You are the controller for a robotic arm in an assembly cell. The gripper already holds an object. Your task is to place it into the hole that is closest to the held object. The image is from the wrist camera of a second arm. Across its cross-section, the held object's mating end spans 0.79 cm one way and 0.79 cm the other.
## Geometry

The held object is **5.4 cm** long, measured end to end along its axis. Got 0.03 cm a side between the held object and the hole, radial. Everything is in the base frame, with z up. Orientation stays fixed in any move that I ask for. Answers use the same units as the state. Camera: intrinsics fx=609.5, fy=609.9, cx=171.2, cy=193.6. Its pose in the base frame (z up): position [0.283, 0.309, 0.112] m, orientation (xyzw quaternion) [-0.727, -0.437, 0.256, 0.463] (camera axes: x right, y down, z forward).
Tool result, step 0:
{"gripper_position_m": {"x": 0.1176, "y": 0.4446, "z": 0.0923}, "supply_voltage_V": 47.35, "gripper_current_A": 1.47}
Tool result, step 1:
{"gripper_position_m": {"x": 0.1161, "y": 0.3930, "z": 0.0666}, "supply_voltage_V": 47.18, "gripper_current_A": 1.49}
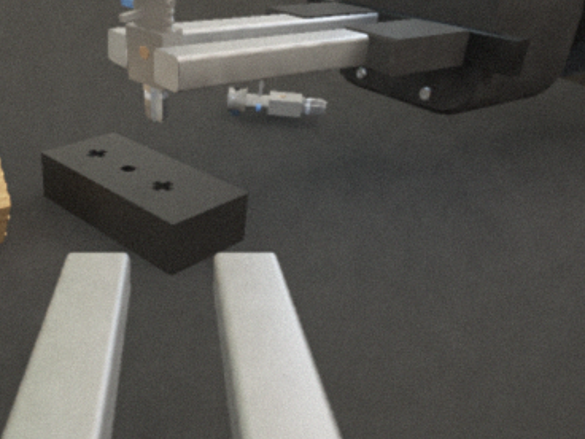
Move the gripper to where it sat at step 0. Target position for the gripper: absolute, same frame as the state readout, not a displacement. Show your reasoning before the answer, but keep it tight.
Now at {"x": 0.1161, "y": 0.3930, "z": 0.0666}
Move by {"x": 0.0015, "y": 0.0516, "z": 0.0257}
x: 0.1161 + 0.0015 = 0.1176
y: 0.3930 + 0.0516 = 0.4446
z: 0.0666 + 0.0257 = 0.0923
=> {"x": 0.1176, "y": 0.4446, "z": 0.0923}
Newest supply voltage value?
47.18 V
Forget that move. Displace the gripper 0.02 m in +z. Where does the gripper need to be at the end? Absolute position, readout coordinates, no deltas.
{"x": 0.1161, "y": 0.3930, "z": 0.0866}
